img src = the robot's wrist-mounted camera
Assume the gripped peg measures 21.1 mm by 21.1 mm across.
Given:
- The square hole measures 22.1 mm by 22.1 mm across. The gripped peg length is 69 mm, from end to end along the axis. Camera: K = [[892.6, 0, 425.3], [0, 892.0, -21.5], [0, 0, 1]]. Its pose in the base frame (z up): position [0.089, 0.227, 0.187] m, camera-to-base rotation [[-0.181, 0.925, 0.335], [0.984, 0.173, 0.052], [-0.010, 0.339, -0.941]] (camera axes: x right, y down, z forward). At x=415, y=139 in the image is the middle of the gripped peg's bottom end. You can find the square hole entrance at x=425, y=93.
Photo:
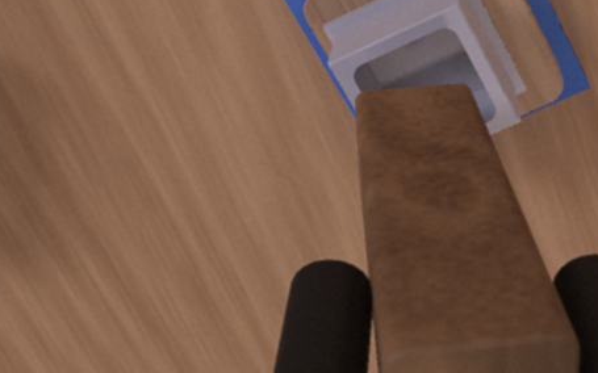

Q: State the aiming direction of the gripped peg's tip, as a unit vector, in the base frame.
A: [0.08, -0.12, -0.99]
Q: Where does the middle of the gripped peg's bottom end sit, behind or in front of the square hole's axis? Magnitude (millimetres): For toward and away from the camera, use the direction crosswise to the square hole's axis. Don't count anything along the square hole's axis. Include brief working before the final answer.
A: Tip at x=415, y=139, square hole at x=425, y=93
Gap along the axis ≈ 13.3 mm
Pushed straight in, it lands at x=416, y=104
Its miss has a component of 11.4 px away from the viewer
Scale that way ≈ 4.58 px/mm
Offset = 11.4 / 4.58 = 2.5 mm
Answer: 2.5 mm behind
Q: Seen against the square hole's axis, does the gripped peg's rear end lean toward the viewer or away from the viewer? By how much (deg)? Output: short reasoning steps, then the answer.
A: If it were straight, the gripped peg would be seen about 30° from end-on
It's seen about 27° from end-on
Its rear end leans 30 - 27 = 3° toward the viewer, so its tip points away from the viewer
Answer: 3° toward
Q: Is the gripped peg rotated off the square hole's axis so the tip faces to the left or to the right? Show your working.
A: Tip at x=415, y=139
50 mm back along its center line: x=457, y=316
If it were straight, that would be at x=407, y=336
The difference has a component of 50.1 px to the right
At about 7.77 px/mm, that's 50.1 / 7.77 = 6.4 mm
Its rear end leans asin(6.4 / 50) = 7° that way, so its tip points to the left
Answer: left
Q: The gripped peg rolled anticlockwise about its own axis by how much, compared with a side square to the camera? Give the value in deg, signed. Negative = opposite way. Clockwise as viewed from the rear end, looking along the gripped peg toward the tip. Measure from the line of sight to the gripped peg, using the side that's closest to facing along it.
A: -10
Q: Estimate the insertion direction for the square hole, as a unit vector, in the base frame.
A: [0.00, 0.00, -1.00]
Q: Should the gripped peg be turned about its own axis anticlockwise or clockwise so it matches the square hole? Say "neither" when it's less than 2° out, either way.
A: anticlockwise
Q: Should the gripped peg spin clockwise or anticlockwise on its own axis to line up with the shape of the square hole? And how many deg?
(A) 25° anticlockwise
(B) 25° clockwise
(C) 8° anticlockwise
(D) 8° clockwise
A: A
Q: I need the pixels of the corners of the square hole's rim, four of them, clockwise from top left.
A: x=348, y=70, x=451, y=23, x=500, y=116, x=400, y=160
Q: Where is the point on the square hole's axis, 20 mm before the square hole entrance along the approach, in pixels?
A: x=424, y=146
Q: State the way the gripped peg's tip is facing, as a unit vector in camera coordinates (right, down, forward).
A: [-0.12, -0.28, 0.95]
